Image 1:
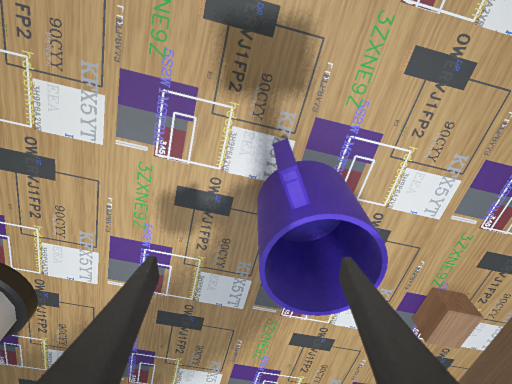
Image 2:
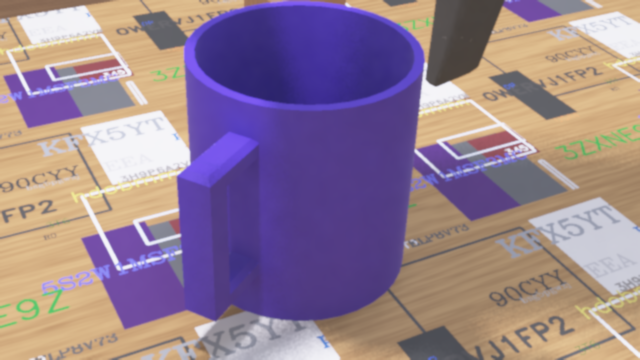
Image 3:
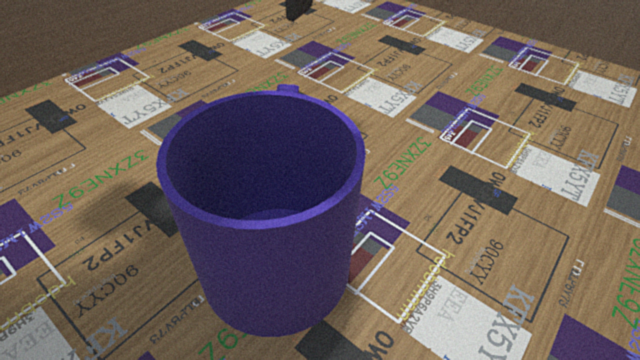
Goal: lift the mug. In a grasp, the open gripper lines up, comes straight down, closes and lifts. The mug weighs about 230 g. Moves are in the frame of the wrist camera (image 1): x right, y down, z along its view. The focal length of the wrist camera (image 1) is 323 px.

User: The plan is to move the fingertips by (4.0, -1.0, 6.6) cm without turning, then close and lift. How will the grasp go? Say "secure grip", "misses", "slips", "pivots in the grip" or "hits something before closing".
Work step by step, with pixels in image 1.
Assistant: Open fingertips: (246, 229) and (373, 230)
Their height above the table: 6.5 cm
Way in: a finger hits the mug at (384, 257).
Answer: hits something before closing
